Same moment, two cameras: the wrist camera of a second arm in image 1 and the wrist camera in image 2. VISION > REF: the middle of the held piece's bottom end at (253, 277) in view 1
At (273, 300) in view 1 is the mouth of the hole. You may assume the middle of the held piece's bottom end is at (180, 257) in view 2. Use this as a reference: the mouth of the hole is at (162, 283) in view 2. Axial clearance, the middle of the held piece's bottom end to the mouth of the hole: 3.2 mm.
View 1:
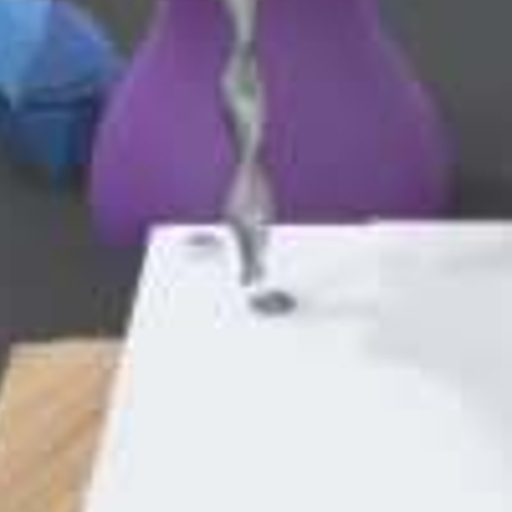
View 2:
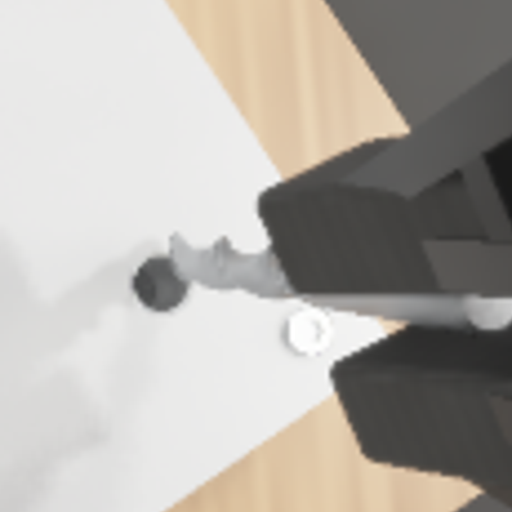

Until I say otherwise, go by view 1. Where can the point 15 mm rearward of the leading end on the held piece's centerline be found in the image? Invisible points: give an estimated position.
(243, 127)
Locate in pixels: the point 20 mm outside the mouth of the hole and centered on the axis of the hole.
(267, 113)
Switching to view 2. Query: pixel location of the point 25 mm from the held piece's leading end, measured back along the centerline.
(296, 273)
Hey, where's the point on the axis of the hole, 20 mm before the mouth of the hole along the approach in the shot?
(218, 270)
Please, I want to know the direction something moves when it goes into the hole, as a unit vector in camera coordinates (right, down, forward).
[-0.09, 0.02, 1.00]
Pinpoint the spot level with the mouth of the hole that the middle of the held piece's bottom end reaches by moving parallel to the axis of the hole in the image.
(172, 259)
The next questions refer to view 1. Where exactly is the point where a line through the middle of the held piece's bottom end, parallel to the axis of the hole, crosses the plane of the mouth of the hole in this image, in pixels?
(254, 306)
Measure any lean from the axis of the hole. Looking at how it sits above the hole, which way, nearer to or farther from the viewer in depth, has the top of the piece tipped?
Away from the viewer
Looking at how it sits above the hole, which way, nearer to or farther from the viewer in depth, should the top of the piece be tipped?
Toward the viewer
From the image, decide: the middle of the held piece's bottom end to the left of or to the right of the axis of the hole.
left
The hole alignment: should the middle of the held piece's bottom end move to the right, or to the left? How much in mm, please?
1.9 mm right
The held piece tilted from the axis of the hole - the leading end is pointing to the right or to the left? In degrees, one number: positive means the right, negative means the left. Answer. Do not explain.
+1
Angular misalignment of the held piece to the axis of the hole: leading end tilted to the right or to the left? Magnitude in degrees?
1° right
